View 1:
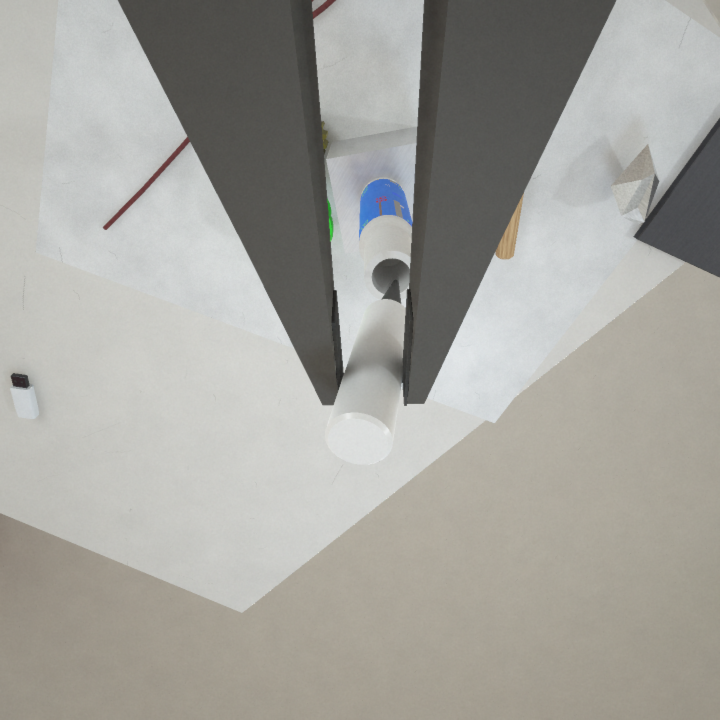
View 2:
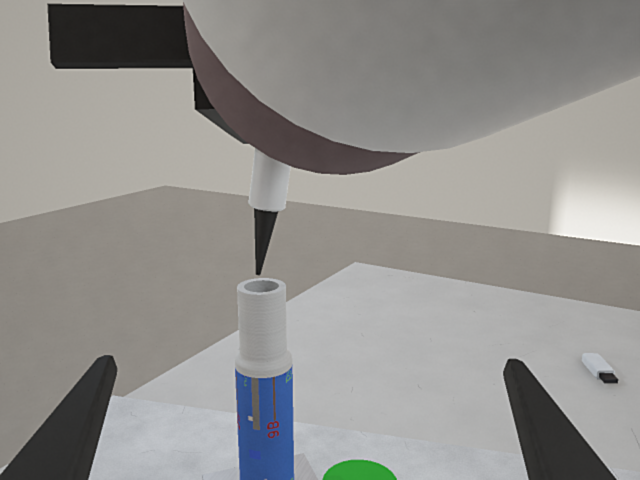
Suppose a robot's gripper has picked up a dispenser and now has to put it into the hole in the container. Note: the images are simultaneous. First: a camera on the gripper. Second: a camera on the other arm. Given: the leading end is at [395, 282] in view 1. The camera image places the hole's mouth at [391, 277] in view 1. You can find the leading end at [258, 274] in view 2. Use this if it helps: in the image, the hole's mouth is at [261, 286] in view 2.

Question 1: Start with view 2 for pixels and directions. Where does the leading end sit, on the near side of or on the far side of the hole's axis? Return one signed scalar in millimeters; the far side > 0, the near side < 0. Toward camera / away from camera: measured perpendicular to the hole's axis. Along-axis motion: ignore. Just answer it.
0
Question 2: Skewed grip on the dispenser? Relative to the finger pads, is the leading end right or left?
Left
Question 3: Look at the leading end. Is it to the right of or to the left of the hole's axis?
Left
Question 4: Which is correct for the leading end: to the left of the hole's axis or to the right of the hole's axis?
Left
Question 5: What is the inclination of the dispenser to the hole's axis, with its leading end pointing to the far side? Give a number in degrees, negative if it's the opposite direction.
0
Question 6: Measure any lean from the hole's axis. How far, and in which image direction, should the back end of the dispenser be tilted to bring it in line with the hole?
9° to the left
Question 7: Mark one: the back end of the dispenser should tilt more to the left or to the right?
left
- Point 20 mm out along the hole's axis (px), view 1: [393, 298]
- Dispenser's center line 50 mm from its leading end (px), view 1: [380, 346]
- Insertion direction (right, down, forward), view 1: [-0.01, -0.55, 0.84]
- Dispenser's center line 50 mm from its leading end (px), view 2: [271, 167]
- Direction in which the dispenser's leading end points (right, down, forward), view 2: [-0.14, 0.96, 0.25]
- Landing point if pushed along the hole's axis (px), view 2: [258, 286]
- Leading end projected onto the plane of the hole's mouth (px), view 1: [395, 276]
